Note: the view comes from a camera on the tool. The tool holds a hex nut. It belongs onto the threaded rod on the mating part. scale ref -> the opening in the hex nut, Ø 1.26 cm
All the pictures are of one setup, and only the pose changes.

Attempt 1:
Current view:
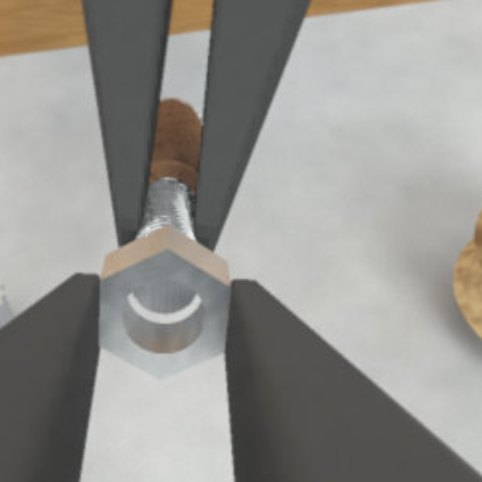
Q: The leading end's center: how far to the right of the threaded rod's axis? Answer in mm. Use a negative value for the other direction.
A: 0.0

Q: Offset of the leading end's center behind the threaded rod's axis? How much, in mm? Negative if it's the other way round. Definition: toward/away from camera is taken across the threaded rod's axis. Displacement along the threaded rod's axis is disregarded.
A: 0.0
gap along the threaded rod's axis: 1.9 mm

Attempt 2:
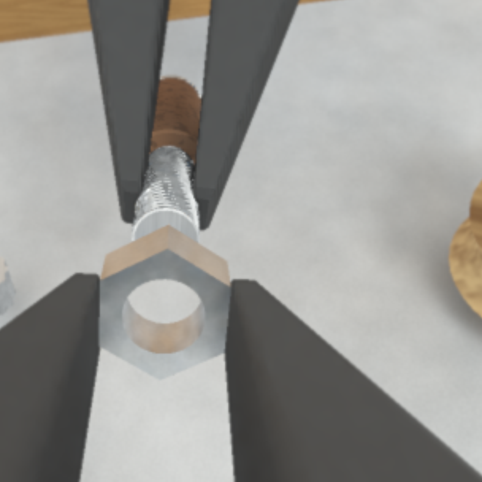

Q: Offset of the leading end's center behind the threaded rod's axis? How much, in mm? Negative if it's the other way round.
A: 4.7
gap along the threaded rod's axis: 8.9 mm

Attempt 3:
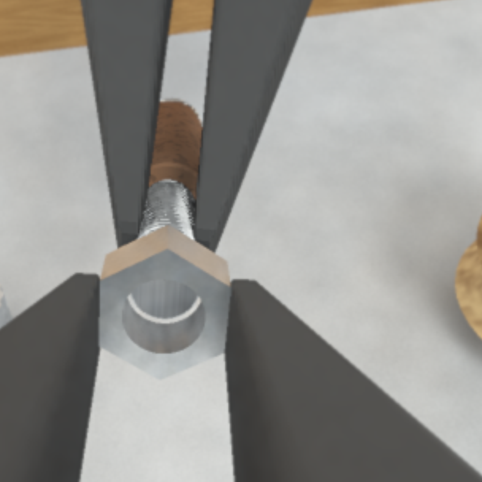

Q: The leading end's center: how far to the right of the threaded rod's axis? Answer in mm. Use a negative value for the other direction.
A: 0.0

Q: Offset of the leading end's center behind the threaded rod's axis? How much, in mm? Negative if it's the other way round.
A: 0.0
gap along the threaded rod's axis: 0.1 mm

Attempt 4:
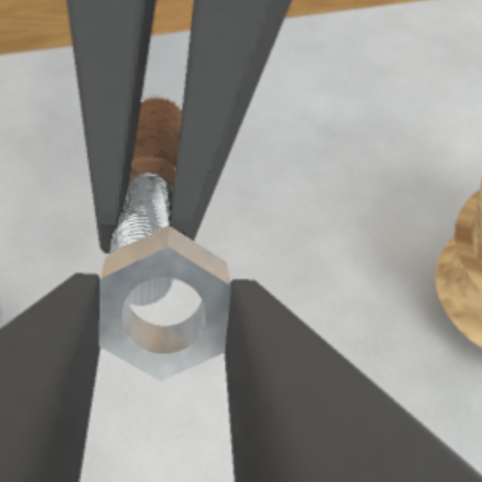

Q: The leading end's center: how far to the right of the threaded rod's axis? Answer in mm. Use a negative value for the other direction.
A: 4.2

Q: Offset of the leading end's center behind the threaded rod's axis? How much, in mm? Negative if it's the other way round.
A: -0.4
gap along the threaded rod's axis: 5.8 mm

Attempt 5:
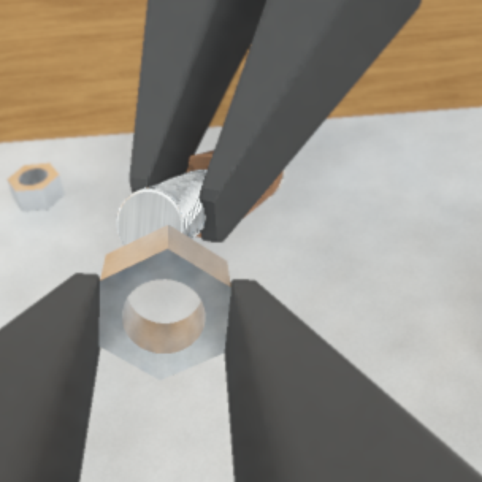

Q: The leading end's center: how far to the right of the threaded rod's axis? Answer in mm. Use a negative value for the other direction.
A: 3.9

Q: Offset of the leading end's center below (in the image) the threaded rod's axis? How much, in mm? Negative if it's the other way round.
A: 9.5
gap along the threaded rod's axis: 4.2 mm

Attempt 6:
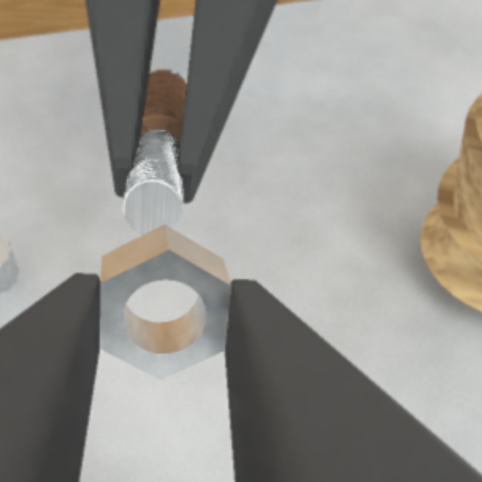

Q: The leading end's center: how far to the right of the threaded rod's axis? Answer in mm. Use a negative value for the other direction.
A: 2.5

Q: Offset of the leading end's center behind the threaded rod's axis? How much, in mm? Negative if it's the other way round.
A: 3.2
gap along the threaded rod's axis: 29.2 mm

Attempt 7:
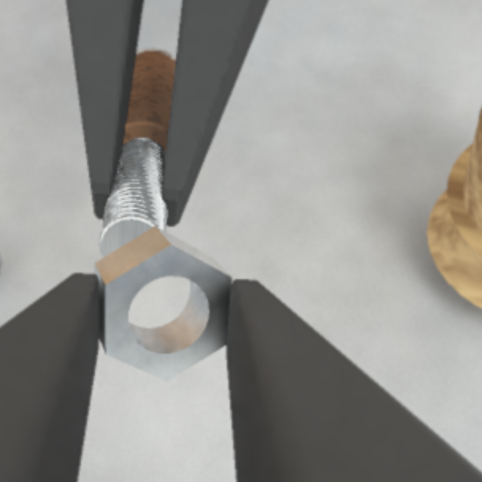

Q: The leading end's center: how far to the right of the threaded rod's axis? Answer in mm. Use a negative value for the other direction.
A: 4.2

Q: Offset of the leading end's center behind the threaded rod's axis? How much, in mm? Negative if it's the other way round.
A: 0.8
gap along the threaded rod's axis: 13.3 mm

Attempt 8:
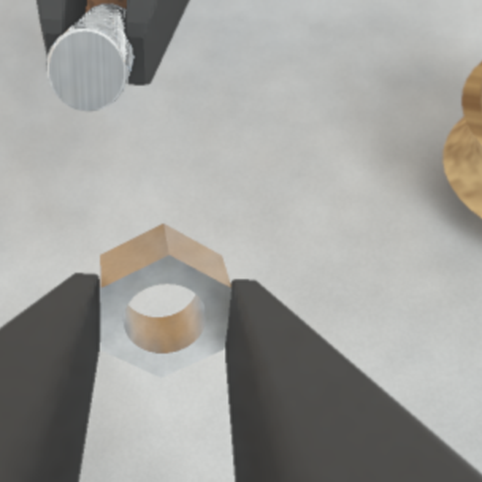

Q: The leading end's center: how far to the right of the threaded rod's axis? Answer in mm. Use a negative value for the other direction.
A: 17.6

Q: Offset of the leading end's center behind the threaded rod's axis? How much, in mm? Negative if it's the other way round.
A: 28.8

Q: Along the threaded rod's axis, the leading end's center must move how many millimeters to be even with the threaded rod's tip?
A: Can't tell exactly when looking along the axis: about 0 to 12 mm. A side view would settle it.
